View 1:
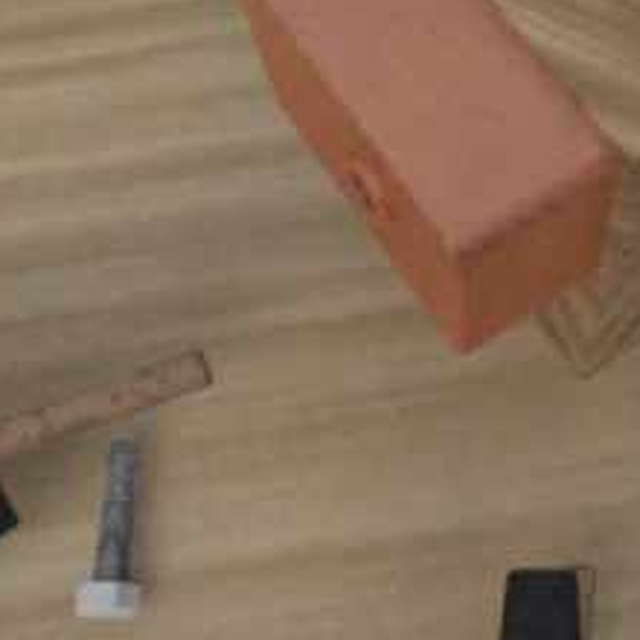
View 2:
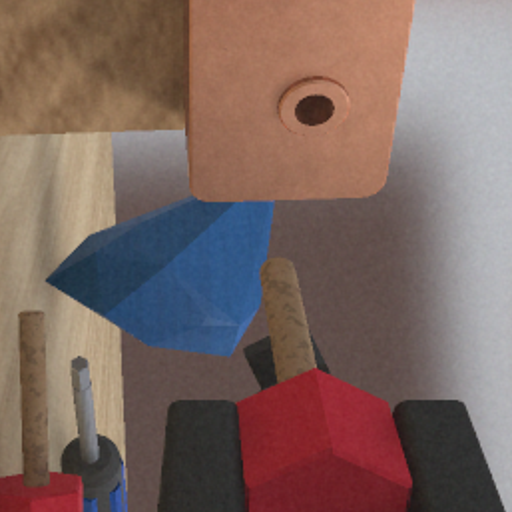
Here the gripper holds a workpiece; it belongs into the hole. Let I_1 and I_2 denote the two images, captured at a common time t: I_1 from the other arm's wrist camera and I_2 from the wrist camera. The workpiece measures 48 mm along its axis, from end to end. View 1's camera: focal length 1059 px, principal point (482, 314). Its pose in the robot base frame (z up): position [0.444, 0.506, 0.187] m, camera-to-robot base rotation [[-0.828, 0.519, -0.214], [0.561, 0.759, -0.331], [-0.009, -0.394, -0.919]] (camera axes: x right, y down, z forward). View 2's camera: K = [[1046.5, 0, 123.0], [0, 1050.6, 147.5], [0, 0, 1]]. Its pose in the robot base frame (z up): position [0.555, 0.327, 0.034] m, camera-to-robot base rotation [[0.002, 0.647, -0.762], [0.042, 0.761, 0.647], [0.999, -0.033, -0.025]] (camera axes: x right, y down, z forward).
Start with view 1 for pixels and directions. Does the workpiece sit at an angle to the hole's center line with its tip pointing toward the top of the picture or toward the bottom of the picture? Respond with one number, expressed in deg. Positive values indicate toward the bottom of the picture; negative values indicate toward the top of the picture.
11

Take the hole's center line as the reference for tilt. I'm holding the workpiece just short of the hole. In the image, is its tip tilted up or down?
Down

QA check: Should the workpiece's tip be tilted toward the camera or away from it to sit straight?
The tip should be tilted 7° away from the camera.

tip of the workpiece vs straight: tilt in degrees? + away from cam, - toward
-7°

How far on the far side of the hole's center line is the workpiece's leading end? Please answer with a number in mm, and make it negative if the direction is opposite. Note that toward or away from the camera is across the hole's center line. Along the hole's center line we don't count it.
5.5

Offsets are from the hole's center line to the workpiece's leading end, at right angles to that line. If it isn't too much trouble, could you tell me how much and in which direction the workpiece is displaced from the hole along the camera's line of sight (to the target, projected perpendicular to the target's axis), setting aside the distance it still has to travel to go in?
5.5 mm away from the camera

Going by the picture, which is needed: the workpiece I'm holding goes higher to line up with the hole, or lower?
higher

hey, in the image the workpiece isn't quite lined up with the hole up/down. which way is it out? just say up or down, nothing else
down

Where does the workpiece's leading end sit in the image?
(206, 367)

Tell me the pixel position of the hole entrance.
(362, 191)

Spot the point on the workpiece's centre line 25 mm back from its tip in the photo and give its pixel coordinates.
(25, 431)

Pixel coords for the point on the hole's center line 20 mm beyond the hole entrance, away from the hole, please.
(233, 266)

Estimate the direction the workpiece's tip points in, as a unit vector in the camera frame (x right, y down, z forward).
[0.93, -0.34, 0.12]

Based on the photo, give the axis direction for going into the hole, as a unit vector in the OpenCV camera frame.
[0.83, -0.52, 0.21]

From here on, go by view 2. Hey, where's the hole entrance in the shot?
(314, 110)

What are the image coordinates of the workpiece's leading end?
(277, 270)

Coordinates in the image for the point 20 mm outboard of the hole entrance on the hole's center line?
(332, 192)

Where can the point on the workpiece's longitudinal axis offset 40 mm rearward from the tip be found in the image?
(315, 467)

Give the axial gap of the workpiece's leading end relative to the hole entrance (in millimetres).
30.0 mm

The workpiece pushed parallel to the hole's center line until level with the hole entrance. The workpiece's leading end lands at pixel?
(257, 140)

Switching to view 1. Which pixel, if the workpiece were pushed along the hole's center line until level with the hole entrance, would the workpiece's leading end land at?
(392, 255)

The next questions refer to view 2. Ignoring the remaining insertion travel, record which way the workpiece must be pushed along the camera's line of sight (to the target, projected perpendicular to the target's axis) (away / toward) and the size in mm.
Toward, 4.2 mm

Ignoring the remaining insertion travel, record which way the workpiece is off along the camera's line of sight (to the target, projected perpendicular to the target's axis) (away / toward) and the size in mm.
Away, 4.2 mm
